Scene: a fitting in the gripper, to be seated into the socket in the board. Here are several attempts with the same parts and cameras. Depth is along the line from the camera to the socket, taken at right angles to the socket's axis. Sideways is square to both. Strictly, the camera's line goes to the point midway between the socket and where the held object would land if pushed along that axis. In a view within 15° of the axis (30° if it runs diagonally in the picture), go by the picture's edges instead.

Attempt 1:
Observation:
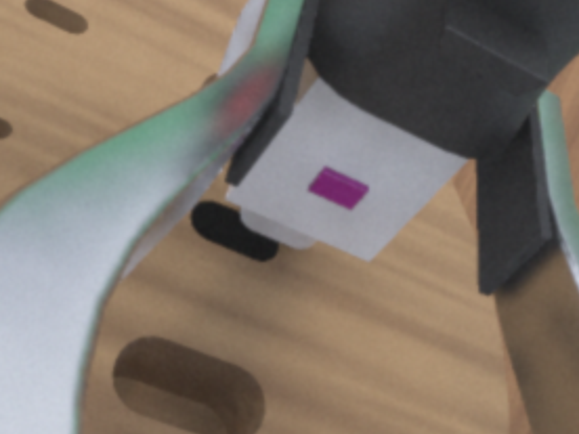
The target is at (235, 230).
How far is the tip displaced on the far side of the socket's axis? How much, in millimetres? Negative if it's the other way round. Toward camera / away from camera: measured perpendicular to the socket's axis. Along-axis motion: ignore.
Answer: 3
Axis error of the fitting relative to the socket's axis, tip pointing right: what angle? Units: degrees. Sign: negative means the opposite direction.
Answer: 0.1
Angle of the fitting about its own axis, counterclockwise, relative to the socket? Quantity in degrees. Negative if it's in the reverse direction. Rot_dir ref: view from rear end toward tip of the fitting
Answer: -0.6
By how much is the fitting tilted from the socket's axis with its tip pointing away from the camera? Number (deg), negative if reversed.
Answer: 3.5
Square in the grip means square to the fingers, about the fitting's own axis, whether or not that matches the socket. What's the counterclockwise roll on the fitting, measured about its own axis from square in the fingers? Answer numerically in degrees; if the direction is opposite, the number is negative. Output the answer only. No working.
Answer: -0.6
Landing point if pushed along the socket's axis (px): (271, 231)
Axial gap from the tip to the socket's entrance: 2 mm

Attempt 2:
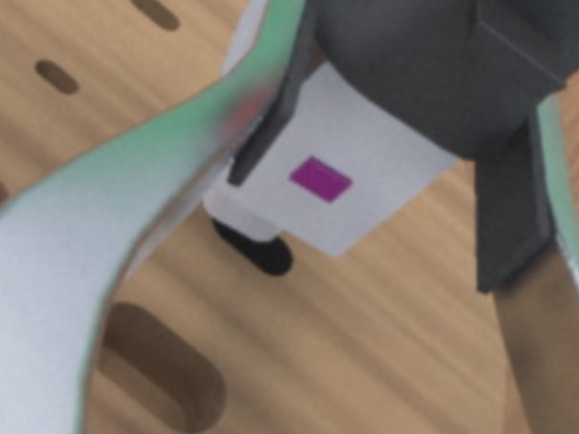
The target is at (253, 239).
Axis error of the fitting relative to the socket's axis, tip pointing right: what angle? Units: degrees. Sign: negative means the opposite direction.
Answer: -5.1
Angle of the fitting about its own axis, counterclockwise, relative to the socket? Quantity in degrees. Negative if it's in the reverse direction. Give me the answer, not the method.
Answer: 18.4
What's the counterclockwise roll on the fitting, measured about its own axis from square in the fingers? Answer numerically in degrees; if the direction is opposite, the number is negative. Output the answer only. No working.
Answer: 0.0
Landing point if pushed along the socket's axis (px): (231, 222)
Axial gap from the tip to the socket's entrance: 2 mm

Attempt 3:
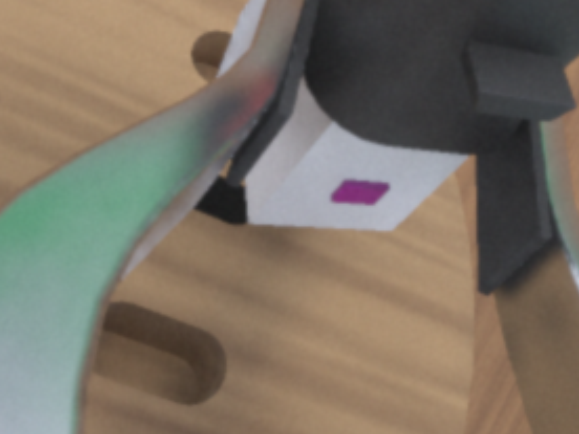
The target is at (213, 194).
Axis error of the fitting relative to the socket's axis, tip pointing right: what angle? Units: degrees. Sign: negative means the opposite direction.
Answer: 2.1
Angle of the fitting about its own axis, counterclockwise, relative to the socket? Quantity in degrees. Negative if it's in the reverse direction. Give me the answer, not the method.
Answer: 20.1
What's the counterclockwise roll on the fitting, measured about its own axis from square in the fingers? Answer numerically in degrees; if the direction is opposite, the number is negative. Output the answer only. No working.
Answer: 20.1
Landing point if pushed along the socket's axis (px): (276, 222)
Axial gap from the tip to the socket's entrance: 4 mm

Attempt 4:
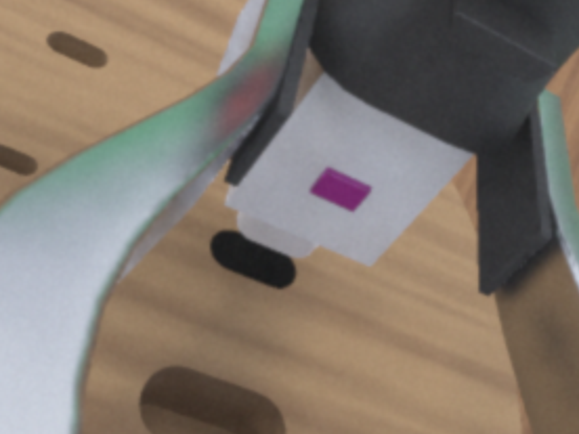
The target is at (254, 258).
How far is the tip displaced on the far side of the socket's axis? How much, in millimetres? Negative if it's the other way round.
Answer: 0
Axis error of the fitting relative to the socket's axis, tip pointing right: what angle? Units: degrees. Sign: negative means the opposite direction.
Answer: 0.0
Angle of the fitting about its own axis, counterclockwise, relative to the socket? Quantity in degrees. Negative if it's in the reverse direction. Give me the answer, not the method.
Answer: 0.0
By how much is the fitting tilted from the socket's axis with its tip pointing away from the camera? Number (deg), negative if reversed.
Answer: 0.0
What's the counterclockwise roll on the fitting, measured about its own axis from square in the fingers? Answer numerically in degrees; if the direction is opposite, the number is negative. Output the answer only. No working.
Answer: 0.0
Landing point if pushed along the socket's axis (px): (254, 258)
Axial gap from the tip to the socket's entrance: 5 mm

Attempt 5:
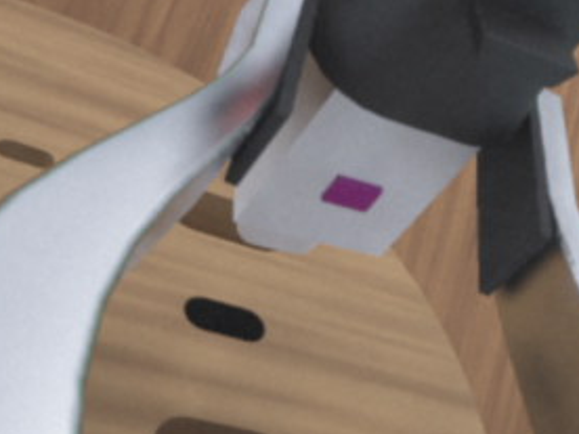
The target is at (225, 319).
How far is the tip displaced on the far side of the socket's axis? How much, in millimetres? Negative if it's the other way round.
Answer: -6
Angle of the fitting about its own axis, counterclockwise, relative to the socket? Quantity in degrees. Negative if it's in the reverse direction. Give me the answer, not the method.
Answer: 4.7
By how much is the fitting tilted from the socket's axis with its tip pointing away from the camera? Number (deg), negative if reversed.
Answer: 12.3
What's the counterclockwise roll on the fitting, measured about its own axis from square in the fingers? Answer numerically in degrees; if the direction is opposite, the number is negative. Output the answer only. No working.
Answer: 11.3
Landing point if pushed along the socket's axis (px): (202, 346)
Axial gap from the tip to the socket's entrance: 19 mm
